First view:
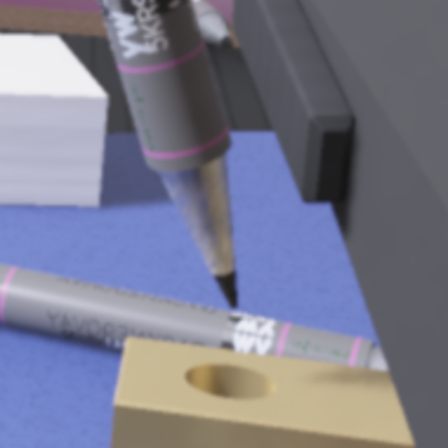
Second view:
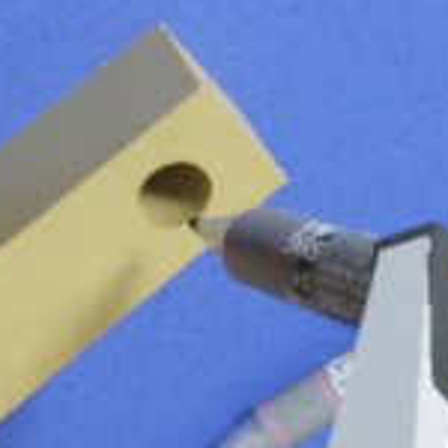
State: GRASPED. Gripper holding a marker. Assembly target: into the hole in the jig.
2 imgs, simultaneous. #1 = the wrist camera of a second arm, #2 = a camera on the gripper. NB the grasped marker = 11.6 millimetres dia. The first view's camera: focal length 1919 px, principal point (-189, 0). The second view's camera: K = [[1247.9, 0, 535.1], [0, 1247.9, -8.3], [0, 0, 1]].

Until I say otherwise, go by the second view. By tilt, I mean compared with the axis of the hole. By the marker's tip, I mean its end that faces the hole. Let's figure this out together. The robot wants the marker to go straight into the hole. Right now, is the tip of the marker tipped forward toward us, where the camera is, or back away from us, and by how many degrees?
Back away from us, 14 degrees.
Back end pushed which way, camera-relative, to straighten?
Away from the camera.
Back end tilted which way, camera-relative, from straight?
Toward the camera.
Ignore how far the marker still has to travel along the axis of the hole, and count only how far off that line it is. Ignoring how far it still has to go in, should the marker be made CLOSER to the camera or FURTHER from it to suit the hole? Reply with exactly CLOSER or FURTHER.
FURTHER
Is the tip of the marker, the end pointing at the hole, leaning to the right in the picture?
No
